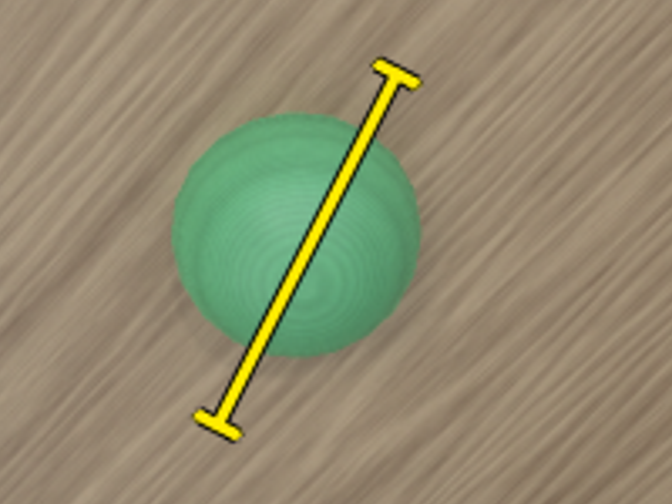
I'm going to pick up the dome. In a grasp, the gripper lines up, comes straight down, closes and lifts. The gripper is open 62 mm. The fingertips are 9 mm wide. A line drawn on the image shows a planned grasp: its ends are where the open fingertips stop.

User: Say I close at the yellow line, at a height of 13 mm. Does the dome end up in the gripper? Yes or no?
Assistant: No
